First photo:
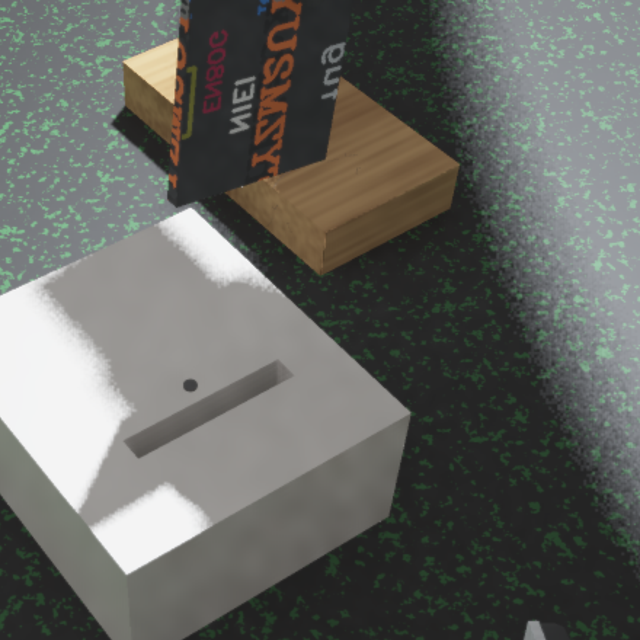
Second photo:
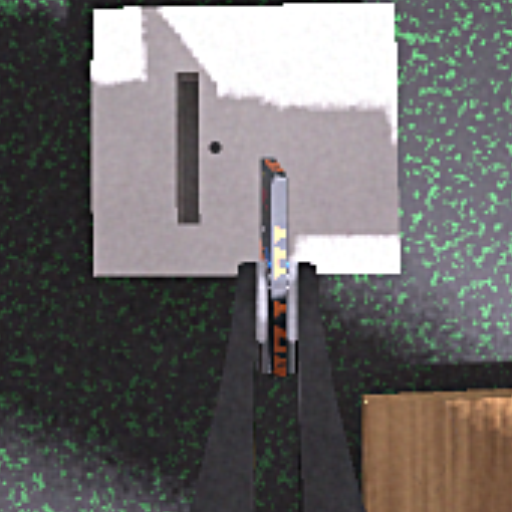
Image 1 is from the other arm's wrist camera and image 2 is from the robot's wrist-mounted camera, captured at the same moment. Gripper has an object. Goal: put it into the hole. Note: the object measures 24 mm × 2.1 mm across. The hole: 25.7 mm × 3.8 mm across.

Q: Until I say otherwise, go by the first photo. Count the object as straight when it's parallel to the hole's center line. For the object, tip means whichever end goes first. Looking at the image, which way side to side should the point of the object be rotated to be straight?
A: Right
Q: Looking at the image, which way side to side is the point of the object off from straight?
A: Left
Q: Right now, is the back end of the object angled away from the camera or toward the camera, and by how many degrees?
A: Away from the camera, 7 degrees
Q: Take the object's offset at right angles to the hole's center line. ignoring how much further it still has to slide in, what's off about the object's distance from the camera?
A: it's too far
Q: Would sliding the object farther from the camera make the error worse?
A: Yes
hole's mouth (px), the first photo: (210, 407)
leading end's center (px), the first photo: (248, 180)
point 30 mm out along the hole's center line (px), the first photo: (213, 233)
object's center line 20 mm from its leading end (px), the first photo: (267, 30)
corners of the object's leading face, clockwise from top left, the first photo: (166, 200), (315, 153), (325, 160), (176, 209)
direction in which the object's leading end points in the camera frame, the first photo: [-0.06, 0.68, 0.73]
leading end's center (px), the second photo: (267, 240)
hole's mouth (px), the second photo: (187, 148)
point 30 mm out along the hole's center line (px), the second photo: (169, 133)
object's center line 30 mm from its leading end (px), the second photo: (277, 276)
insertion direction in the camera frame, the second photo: [0.00, 0.05, 1.00]
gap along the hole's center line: 21.9 mm
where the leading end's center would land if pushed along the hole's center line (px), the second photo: (269, 238)
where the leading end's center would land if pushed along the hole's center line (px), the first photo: (242, 304)
